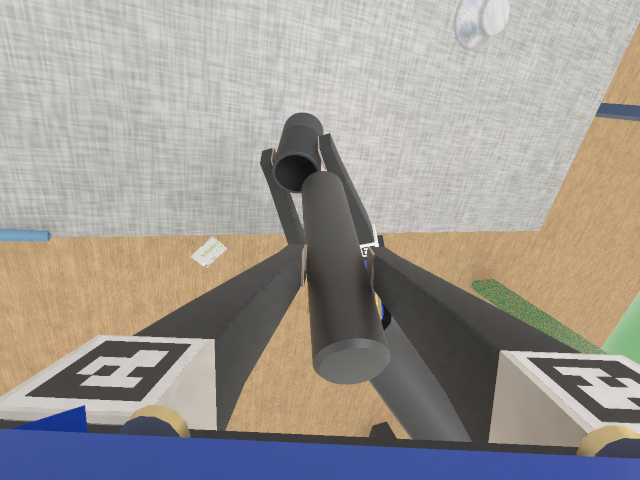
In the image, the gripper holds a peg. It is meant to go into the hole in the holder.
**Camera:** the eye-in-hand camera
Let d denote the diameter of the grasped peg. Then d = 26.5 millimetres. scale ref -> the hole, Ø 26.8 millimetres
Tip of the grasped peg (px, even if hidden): [322, 188]
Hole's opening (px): [296, 174]
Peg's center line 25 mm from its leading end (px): [325, 210]
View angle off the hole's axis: 33°
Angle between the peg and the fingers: 30°
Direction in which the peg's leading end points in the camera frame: [-0.08, -0.61, 0.78]
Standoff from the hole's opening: 5.0 mm
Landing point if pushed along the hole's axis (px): [322, 184]

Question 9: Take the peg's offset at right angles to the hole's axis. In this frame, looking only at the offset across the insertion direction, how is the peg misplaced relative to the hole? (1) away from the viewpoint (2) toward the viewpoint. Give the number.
1

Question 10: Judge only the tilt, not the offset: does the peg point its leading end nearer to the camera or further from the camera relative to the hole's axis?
Further

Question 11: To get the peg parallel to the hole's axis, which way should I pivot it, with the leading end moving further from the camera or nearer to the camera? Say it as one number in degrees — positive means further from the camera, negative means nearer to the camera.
-7
